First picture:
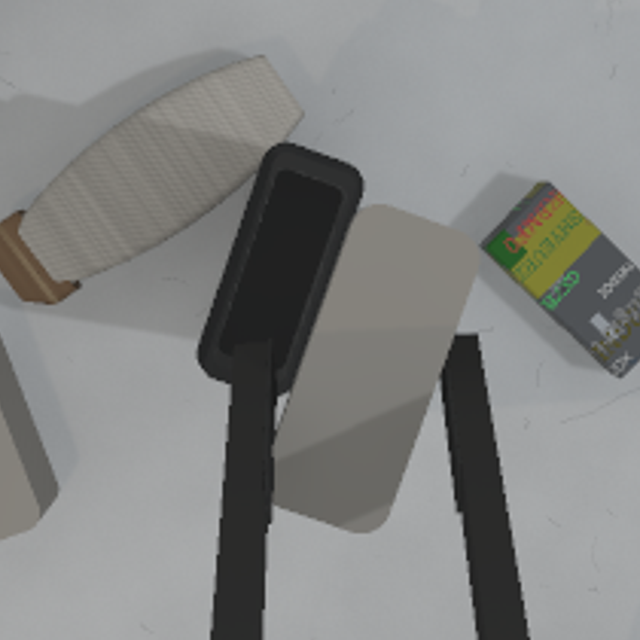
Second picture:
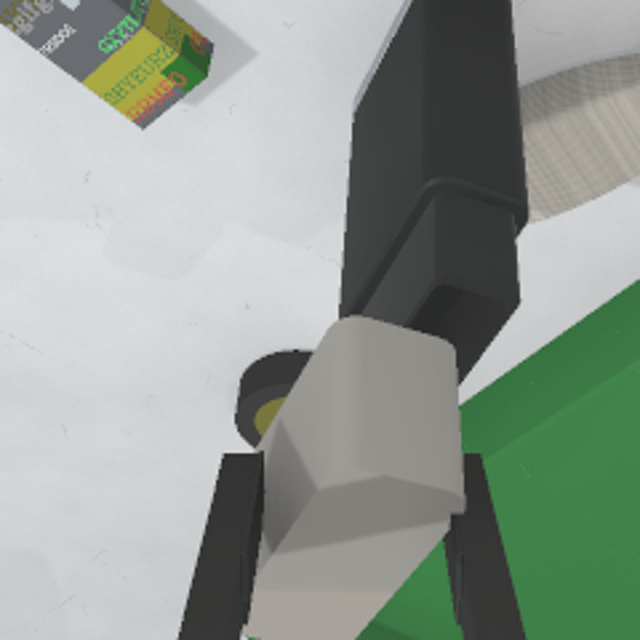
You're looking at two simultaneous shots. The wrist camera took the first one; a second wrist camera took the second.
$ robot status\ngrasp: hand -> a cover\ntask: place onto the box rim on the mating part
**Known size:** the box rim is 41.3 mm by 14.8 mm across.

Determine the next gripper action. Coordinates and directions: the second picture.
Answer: Move the cover 13 mm to the right and 11 mm away from the viewer. Then push it straight on.
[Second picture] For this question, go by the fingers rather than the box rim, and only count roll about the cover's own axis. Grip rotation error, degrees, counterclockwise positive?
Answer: -22°
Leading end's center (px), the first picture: [366, 352]
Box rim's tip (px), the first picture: [279, 276]
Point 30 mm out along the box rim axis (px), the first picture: [278, 287]
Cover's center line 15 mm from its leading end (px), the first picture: [369, 362]
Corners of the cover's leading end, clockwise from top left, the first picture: [359, 197], [470, 238], [374, 503], [263, 466]
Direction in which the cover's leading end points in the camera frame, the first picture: [-0.08, -0.09, 0.99]
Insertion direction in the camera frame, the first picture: [-0.11, -0.10, 0.99]
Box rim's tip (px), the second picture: [428, 361]
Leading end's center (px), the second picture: [341, 418]
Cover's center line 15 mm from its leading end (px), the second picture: [339, 506]
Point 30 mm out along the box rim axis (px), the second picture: [428, 516]
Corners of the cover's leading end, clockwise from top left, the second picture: [339, 308], [466, 343], [343, 510], [233, 484]
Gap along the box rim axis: 21 mm
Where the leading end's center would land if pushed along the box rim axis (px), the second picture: [348, 312]
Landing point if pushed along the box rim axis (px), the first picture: [359, 338]
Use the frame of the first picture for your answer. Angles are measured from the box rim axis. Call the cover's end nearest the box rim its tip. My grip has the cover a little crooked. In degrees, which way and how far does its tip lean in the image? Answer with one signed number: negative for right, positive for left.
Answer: -2°
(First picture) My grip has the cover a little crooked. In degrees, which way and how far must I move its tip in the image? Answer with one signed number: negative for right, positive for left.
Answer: 2°
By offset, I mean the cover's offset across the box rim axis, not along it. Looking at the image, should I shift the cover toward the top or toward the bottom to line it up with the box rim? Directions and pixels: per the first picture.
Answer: Shift it toward the top of the image.
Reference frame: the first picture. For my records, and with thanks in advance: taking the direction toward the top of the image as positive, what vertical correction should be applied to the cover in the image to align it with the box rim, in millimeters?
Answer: +11 mm
